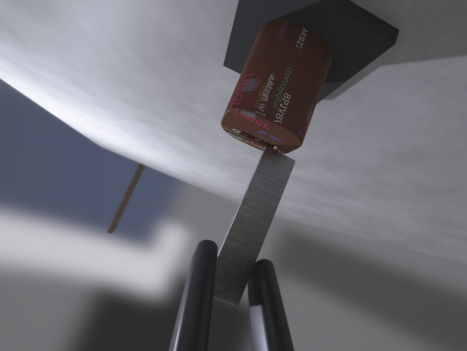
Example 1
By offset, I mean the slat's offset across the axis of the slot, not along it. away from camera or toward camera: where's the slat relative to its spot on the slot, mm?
away from camera, 2.5 mm
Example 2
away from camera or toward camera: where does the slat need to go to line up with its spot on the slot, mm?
toward camera, 2.5 mm
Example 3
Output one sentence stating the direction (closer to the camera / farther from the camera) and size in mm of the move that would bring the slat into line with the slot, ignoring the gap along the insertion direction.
Move it 2.5 mm closer to the camera.
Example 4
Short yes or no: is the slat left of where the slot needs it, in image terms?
No
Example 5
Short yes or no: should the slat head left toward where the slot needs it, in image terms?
Yes
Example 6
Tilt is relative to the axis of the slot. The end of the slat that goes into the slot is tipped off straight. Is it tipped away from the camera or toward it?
away
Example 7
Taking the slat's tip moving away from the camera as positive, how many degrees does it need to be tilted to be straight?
-3°
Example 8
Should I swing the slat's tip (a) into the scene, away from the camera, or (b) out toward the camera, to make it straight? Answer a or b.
b
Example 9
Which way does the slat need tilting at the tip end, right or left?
Left
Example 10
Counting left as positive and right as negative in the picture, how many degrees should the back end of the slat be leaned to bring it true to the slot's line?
-2°
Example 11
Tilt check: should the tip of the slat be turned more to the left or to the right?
left
